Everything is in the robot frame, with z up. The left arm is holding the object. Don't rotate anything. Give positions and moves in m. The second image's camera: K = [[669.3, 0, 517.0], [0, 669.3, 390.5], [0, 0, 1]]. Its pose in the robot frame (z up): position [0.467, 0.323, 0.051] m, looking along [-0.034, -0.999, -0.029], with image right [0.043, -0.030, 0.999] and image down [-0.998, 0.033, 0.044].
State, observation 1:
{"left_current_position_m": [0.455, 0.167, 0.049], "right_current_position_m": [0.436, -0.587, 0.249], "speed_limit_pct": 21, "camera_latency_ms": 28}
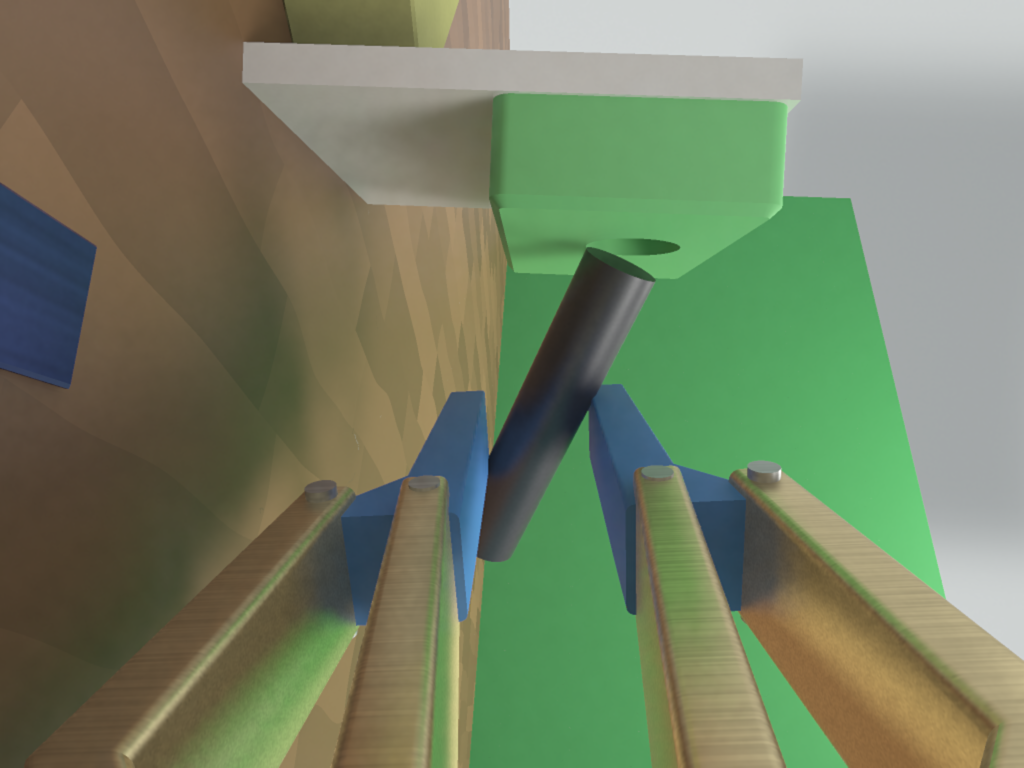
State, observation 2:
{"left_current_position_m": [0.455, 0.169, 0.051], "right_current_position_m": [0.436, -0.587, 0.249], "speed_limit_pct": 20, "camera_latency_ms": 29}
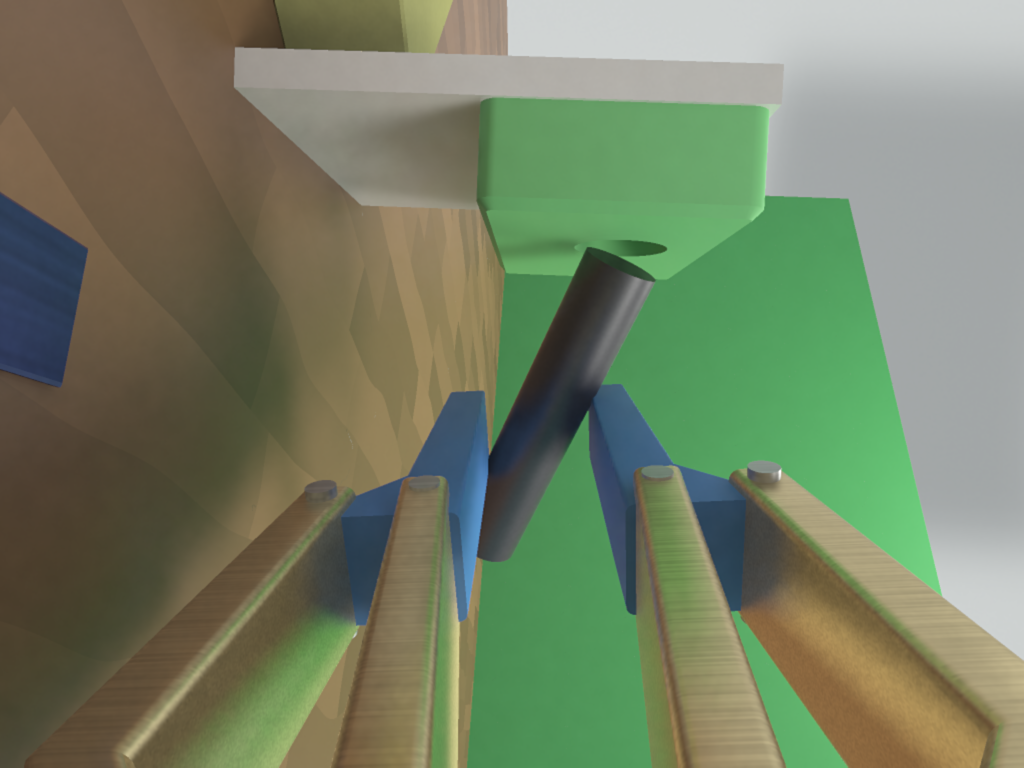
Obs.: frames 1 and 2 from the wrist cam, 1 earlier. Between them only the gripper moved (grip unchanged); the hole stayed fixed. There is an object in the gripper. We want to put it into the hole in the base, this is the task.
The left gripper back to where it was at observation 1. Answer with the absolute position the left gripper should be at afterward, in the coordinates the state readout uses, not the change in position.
[0.455, 0.167, 0.049]
